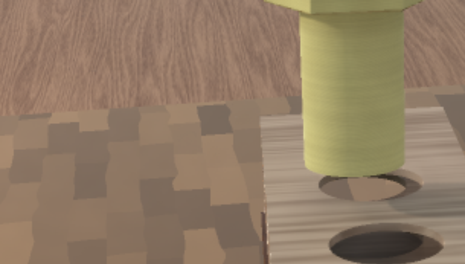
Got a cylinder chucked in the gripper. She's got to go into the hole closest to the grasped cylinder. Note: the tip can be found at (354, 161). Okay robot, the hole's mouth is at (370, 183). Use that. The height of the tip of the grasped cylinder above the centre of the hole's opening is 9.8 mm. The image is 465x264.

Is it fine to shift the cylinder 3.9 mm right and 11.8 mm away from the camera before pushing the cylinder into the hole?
Yes. It's already straight, so go ahead.
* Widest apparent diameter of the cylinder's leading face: 100 px
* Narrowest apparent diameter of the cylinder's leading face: 29 px
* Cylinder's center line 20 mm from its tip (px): (353, 83)
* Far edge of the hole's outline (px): (370, 166)
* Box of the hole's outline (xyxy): [318, 166, 423, 201]
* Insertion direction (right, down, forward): [0.04, 0.90, 0.43]
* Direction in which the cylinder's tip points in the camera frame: [0.03, 0.91, 0.41]
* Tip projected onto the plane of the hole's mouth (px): (355, 199)
